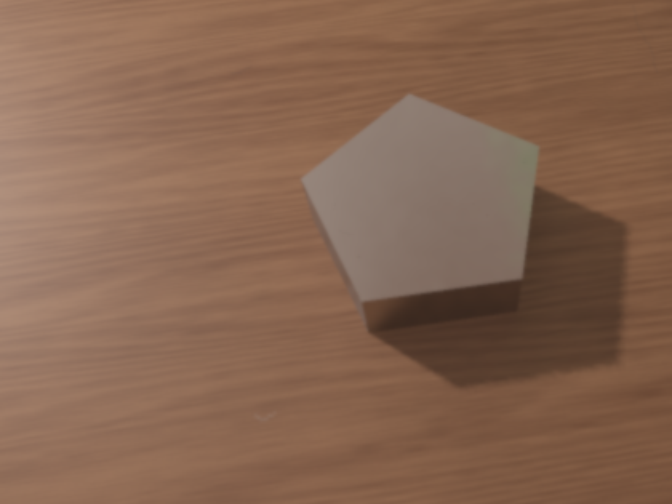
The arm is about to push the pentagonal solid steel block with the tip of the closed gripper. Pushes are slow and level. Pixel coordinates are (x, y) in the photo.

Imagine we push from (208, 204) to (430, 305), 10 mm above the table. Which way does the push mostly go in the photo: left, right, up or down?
right

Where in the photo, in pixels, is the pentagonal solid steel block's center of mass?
(427, 214)

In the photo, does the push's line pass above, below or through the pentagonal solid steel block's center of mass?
Below it

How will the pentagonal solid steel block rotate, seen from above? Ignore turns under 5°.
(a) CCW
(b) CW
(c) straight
a
